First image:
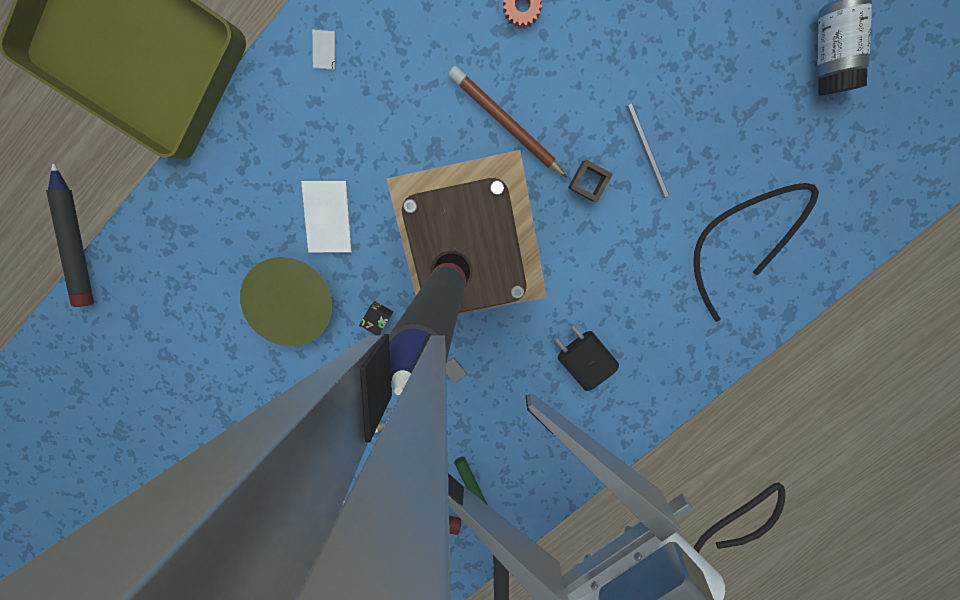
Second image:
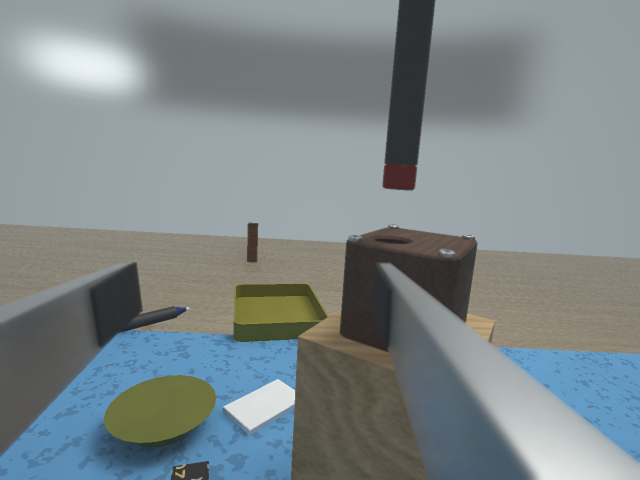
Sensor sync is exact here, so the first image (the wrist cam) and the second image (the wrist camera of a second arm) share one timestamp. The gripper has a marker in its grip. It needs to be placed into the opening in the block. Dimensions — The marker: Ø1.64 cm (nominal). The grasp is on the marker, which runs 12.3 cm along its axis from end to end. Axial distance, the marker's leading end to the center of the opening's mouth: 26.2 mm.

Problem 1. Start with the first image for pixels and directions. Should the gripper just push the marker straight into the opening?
Yes. It's lined up and straight, so push it straight in.
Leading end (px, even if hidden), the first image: [448, 279]
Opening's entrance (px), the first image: [451, 271]
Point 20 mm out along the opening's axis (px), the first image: [448, 279]
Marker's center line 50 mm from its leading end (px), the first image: [436, 305]
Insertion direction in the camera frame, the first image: [0.00, -0.24, 0.97]
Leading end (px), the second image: [398, 189]
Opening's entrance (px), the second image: [391, 239]
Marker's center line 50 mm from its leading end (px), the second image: [408, 85]
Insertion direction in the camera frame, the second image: [-0.06, 0.98, 0.19]
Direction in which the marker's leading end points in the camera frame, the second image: [-0.06, 0.98, 0.19]
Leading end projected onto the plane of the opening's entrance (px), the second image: [393, 239]
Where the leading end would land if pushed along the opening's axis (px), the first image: [452, 270]
